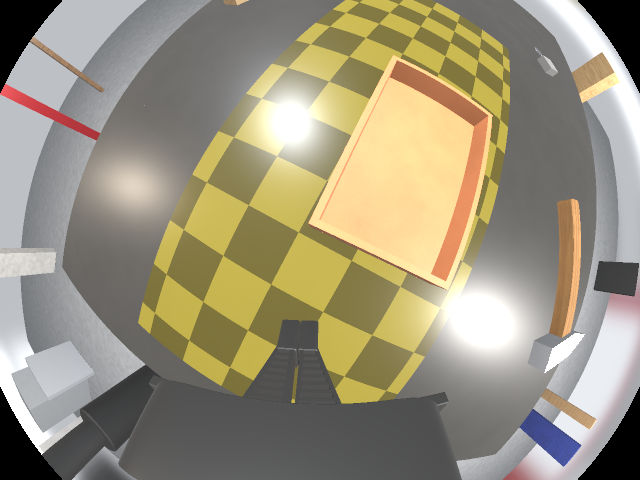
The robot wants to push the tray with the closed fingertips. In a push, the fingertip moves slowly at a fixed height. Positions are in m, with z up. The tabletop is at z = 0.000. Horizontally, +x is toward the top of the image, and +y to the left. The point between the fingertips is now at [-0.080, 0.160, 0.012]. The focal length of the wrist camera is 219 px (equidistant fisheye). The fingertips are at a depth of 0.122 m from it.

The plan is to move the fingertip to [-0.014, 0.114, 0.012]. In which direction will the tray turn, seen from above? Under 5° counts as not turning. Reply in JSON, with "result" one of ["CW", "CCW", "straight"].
{"result": "straight"}

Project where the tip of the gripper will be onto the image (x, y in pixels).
[380, 218]

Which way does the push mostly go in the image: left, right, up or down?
up

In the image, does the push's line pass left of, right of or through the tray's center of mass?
Through it

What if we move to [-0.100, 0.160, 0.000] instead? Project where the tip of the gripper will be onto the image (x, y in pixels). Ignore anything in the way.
[302, 350]

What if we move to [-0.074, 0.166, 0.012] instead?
[290, 321]
